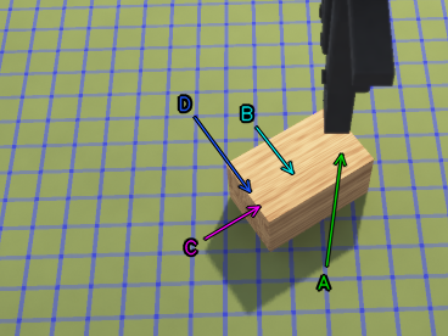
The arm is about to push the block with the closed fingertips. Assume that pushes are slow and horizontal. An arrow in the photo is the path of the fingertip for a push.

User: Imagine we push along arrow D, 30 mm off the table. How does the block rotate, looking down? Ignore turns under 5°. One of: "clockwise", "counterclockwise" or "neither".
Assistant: counterclockwise
